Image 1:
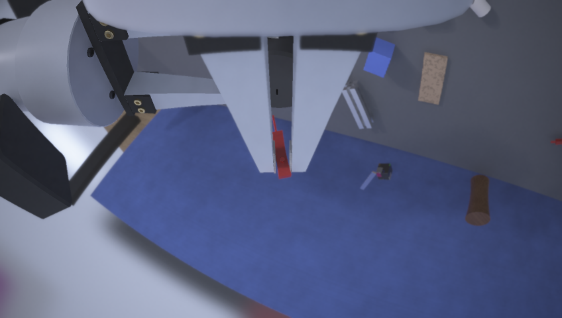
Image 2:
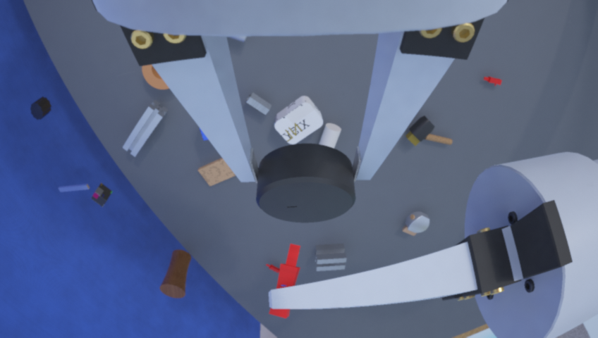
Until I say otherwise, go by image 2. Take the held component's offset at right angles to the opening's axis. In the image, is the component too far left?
No

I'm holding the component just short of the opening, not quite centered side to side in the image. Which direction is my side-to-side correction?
Leftward.

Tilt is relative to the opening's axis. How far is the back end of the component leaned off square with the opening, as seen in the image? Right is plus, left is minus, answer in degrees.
-12.3°

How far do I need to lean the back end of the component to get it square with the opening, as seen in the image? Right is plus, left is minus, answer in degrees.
12.3°

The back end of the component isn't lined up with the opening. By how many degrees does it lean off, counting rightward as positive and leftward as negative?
-12.3°

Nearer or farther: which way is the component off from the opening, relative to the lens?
Nearer

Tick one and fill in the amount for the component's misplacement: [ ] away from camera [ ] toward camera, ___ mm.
Toward camera, 1 mm

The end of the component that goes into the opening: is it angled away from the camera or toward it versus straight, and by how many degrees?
Toward the camera, 17.5°

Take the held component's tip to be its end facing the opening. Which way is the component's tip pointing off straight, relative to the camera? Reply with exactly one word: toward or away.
toward

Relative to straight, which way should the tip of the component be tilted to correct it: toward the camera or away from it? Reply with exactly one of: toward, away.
away
